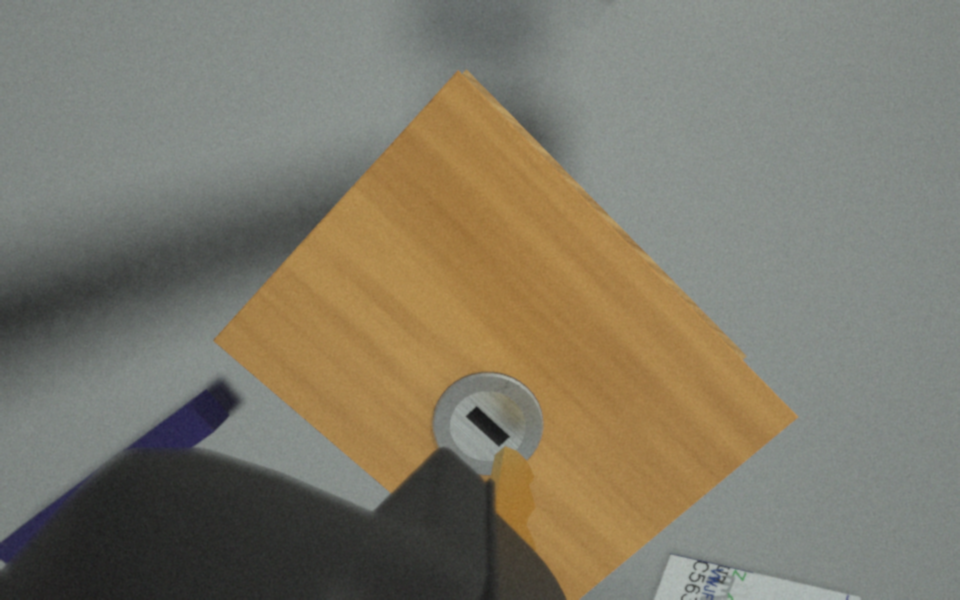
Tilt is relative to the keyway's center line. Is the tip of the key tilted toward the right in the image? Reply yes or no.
yes

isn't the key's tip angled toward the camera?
no

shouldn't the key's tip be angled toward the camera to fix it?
yes

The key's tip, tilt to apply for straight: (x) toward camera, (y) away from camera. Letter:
x

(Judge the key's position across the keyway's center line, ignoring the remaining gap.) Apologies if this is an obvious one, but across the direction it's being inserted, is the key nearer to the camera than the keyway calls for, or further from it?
further

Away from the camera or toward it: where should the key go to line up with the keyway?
Toward it

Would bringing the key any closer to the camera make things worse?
No

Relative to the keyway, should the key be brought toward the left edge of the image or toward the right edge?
It should be brought toward the left edge.

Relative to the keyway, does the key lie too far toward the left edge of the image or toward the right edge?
It lies too far toward the right edge.
